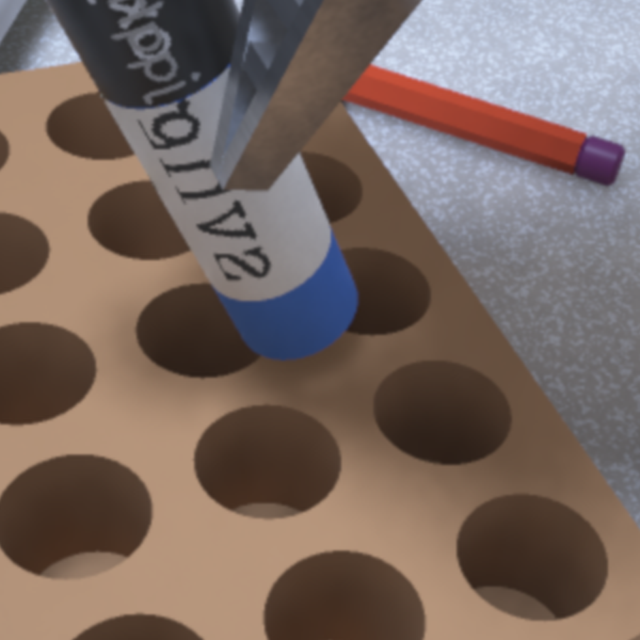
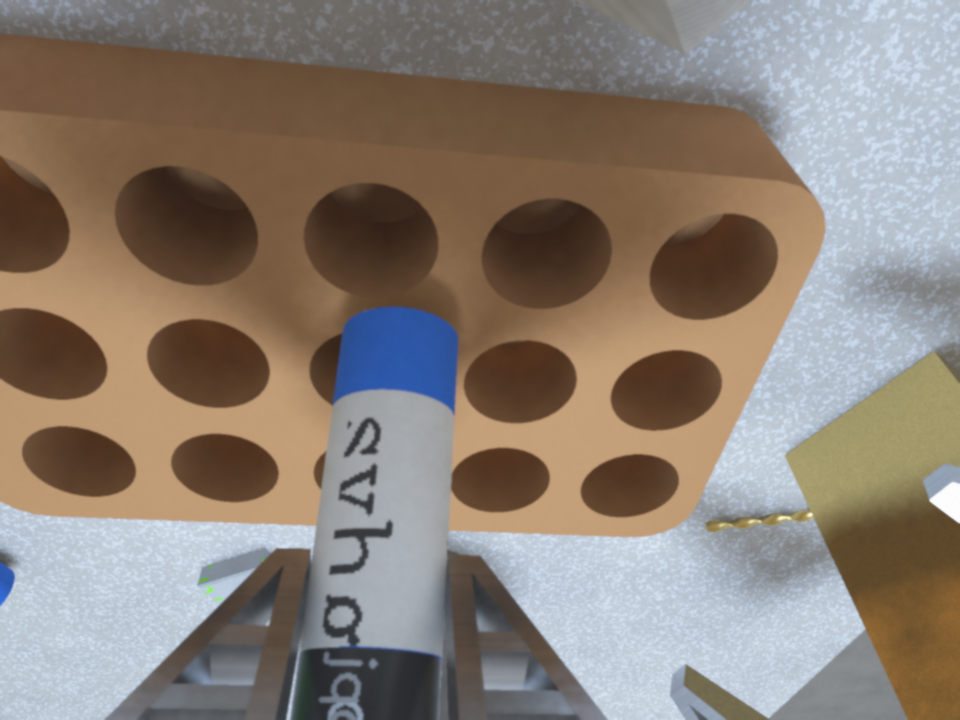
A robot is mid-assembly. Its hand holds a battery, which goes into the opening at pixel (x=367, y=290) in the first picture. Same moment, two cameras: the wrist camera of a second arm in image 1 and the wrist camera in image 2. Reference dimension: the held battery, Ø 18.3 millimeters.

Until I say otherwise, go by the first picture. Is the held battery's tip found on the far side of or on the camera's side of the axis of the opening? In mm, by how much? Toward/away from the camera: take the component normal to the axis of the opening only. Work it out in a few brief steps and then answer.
The first picture: tip at (298, 311), opening at (367, 290)
The second picture: tip at (401, 335), opening at (371, 243)
Let g be the gap along the axis, d the offset away from the first picture's camera, and s the offset to the right in the first picture
s ≈ -10.1 mm
In the first picture it looks -4.3 mm out along the axis: 0.74 g + 0.67 d + 0.03 s = -4.3
In the second picture it looks 6.4 mm across the axis (right is positive): -0.93 d + 0.37 s = 6.4
Solving: g = 4.5 mm, d = -10.9 mm
So: 10.9 mm to the camera's side
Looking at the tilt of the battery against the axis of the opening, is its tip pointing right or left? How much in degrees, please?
20 deg right
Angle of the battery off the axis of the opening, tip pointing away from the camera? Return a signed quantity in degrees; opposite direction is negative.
8
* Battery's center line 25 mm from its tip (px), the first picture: (239, 191)
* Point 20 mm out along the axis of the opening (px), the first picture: (379, 186)
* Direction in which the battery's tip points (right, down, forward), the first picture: [0.26, 0.51, 0.82]
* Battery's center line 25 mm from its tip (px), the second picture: (387, 487)
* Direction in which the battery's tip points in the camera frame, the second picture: [0.03, -0.88, 0.47]
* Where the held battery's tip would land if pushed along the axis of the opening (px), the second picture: (402, 318)
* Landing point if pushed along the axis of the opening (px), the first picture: (297, 332)
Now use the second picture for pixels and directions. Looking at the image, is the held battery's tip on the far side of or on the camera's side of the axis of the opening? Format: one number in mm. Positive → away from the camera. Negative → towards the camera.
13.7
